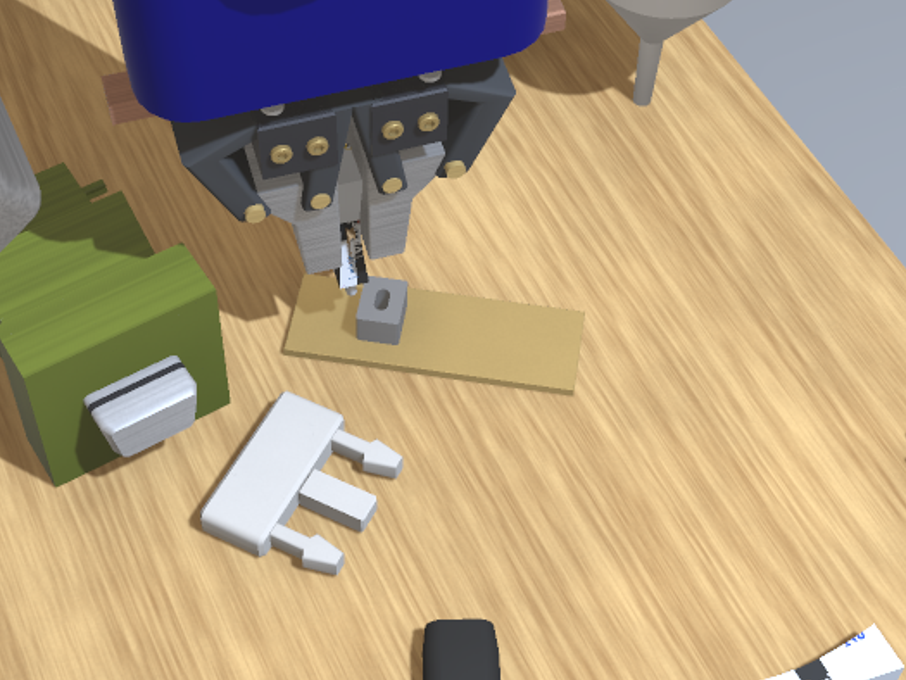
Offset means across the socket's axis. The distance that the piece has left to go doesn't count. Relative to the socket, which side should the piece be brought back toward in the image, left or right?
Right
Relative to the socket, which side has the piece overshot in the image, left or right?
Left
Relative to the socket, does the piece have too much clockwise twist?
No.
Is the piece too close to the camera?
No.
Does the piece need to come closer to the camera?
Yes.
